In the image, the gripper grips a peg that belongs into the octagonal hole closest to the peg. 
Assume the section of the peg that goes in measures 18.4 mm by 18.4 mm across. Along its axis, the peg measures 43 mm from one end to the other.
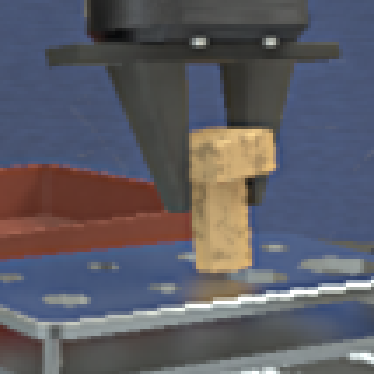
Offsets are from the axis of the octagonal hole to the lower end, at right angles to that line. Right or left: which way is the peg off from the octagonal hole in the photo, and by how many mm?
Left, 11 mm
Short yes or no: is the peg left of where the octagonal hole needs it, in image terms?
Yes
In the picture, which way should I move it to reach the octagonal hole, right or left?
right
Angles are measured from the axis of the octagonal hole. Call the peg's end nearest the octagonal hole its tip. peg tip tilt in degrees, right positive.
6
